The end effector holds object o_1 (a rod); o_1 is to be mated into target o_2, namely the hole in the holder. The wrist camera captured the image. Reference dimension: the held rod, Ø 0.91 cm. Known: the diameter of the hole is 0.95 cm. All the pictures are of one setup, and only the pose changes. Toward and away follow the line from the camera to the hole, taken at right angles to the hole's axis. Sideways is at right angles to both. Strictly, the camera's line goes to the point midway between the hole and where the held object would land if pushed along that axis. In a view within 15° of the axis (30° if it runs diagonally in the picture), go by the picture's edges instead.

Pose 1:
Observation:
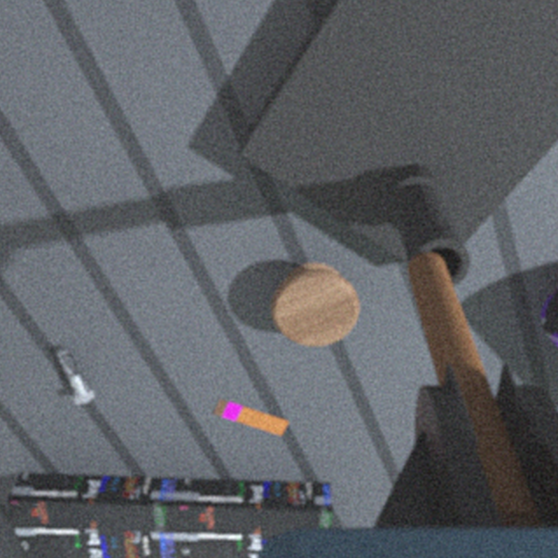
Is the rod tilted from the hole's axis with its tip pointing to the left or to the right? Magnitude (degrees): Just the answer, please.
Right, 1 deg

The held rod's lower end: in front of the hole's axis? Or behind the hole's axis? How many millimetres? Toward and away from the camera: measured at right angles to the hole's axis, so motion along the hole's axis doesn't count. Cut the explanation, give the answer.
In front, 1.7 mm

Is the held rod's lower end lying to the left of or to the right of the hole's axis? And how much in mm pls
Left, 3.6 mm

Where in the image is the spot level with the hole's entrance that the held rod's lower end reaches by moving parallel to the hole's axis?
(424, 265)

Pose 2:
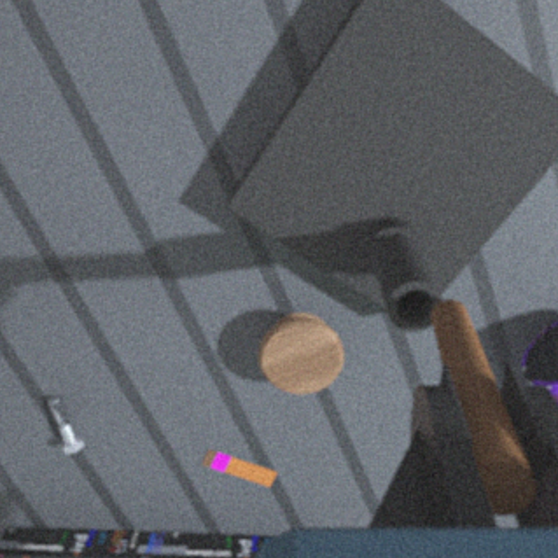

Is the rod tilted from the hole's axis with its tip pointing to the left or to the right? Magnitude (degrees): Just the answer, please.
Right, 3 deg

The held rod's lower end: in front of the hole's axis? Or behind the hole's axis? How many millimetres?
Behind, 4.1 mm

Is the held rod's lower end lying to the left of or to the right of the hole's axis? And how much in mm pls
Right, 7.1 mm

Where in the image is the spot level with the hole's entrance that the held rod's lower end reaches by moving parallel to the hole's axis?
(446, 309)

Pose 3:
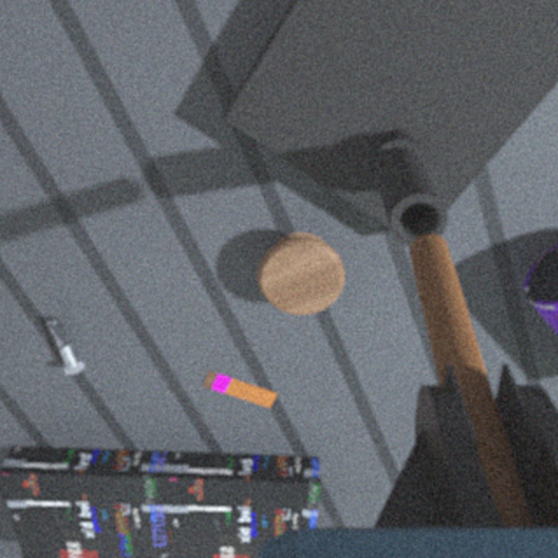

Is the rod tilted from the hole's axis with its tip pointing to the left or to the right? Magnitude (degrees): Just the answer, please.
Right, 4 deg

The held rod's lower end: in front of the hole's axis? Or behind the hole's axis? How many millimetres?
Behind, 2.6 mm

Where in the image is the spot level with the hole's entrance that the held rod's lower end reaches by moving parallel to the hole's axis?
(420, 230)

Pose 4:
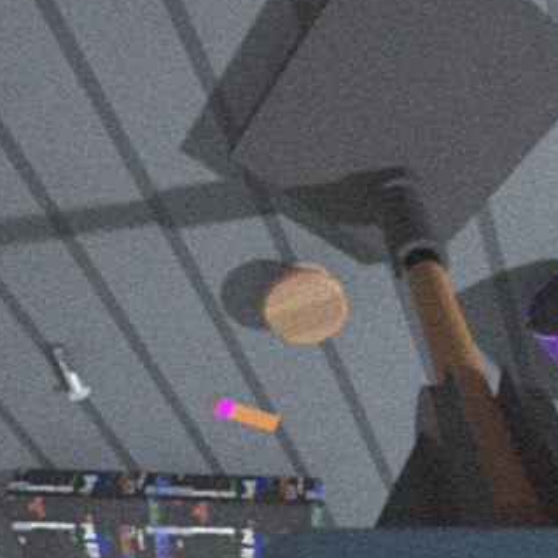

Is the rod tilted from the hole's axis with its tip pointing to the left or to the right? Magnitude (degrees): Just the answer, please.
0 deg

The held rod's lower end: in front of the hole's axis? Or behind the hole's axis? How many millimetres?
0.0 mm

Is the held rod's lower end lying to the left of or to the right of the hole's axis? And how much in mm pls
0.0 mm

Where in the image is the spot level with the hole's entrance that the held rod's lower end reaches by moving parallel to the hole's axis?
(421, 264)

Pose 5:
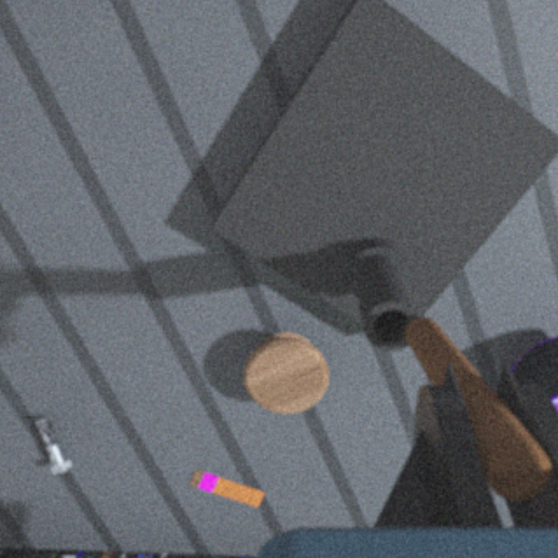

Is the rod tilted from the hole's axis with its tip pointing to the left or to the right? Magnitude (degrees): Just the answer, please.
Left, 4 deg

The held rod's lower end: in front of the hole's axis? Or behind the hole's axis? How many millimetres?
Behind, 3.1 mm

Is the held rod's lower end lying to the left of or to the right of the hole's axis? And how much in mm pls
Right, 6.9 mm

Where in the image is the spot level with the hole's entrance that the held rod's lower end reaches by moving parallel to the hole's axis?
(420, 328)

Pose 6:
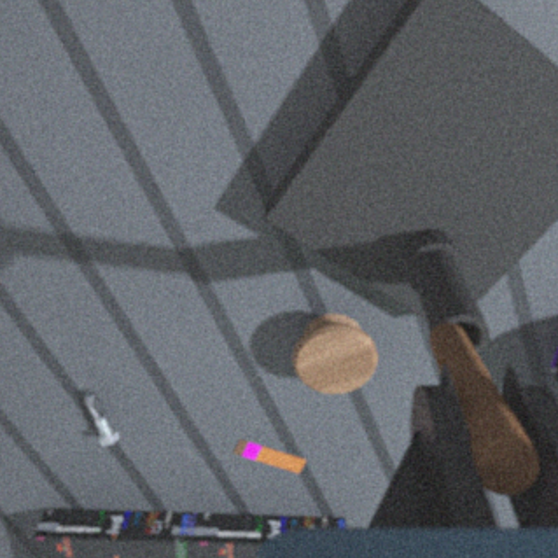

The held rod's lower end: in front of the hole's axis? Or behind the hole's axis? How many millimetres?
In front, 2.9 mm

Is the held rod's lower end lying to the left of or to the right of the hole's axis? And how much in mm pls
Left, 3.6 mm

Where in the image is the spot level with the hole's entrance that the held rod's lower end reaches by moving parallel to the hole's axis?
(445, 334)
